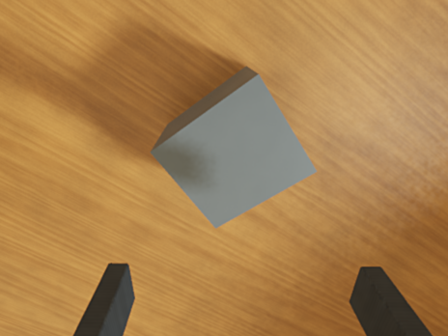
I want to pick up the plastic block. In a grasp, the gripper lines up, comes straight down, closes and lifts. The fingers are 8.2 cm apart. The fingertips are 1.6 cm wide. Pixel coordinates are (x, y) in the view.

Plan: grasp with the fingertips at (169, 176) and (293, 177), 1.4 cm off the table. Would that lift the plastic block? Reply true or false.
false
